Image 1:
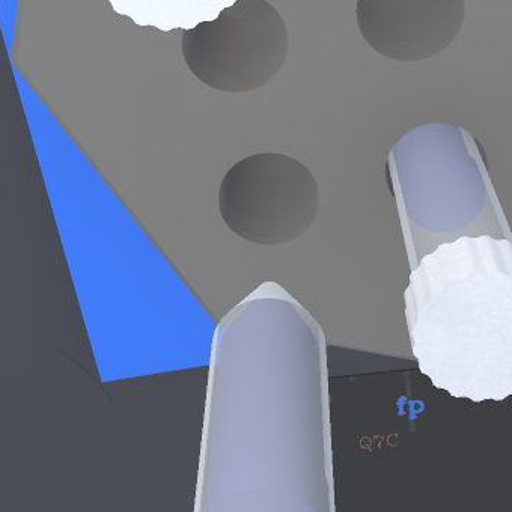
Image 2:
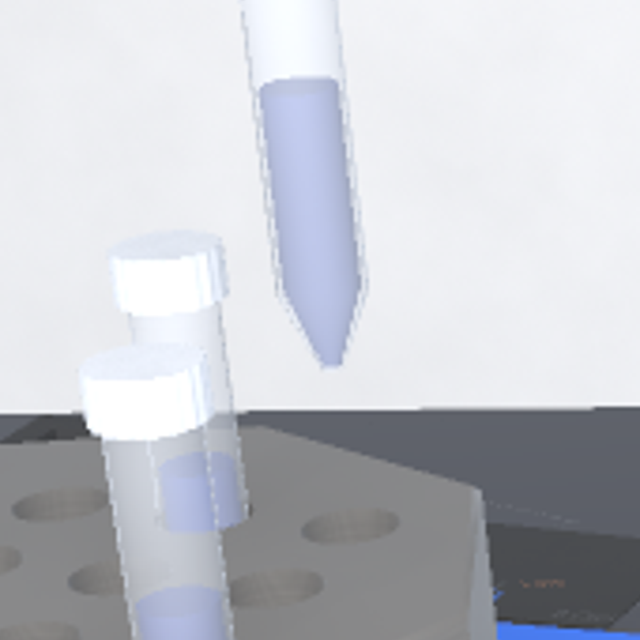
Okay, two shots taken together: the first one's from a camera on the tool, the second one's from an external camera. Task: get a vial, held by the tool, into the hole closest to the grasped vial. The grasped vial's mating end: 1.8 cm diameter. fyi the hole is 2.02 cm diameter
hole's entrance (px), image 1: (268, 199)
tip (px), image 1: (270, 293)
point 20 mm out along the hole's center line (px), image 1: (268, 249)
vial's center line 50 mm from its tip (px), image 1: (264, 498)
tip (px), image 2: (332, 368)
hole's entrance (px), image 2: (350, 526)
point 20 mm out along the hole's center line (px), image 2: (339, 433)
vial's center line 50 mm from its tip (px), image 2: (302, 123)
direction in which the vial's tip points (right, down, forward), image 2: [0.03, 0.92, 0.40]
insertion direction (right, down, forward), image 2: [0.04, 0.92, 0.40]
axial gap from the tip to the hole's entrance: 33.4 mm
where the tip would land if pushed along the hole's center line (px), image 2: (351, 524)
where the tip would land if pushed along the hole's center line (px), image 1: (271, 203)
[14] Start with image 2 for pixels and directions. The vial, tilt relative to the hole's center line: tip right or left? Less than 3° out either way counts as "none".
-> none
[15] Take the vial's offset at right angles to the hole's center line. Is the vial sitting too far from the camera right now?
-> Yes
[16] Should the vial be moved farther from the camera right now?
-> No
